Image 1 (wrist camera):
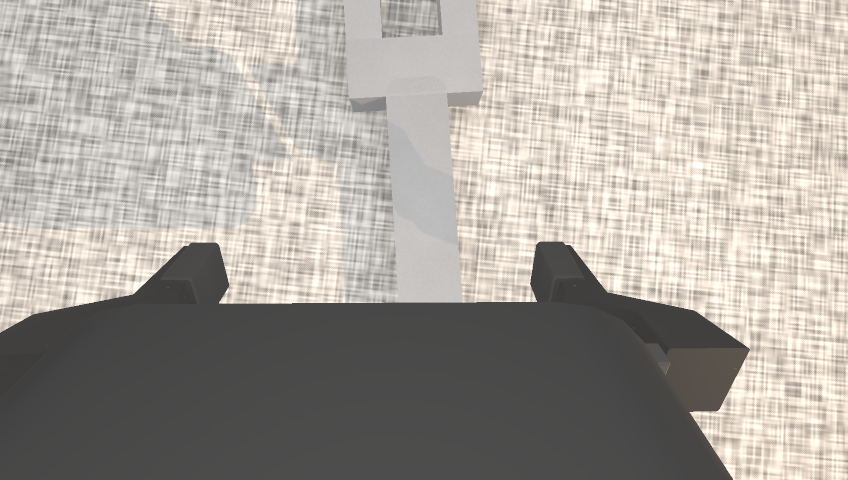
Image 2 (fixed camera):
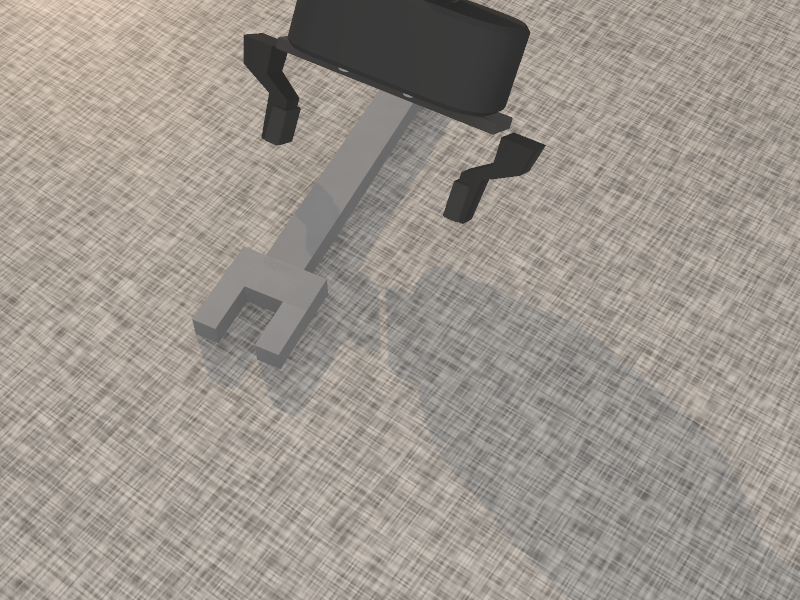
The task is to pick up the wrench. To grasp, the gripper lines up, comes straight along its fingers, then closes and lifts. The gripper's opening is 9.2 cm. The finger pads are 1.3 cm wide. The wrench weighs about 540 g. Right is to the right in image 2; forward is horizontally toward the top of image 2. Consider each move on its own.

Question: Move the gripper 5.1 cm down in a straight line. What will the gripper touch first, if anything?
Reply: The table

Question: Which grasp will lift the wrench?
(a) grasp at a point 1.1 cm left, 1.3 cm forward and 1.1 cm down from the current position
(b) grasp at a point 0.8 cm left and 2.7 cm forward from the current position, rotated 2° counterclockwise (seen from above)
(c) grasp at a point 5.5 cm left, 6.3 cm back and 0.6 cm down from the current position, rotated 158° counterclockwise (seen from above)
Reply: (a)

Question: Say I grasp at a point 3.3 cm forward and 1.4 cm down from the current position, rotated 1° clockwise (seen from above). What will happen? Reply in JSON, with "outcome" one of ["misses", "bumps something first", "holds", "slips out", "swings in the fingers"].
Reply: {"outcome": "holds"}

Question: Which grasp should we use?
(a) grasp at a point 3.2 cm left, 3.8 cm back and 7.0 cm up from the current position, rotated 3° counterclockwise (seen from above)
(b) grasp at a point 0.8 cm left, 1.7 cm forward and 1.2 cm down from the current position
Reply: (b)

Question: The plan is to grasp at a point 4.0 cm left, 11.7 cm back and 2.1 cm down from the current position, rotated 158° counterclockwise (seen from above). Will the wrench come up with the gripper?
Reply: No.

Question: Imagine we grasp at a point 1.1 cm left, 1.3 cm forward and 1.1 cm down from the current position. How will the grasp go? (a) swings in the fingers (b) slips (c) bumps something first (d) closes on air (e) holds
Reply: e

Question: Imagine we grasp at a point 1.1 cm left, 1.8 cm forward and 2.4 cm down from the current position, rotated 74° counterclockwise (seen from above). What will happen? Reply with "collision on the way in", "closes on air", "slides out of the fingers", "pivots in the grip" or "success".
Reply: collision on the way in

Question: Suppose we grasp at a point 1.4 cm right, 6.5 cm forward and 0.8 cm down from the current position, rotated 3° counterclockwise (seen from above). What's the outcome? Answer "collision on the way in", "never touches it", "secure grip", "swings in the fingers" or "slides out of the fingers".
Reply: swings in the fingers

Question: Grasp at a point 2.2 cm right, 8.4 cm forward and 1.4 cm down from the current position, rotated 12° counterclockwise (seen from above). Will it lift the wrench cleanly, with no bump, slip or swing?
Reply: No
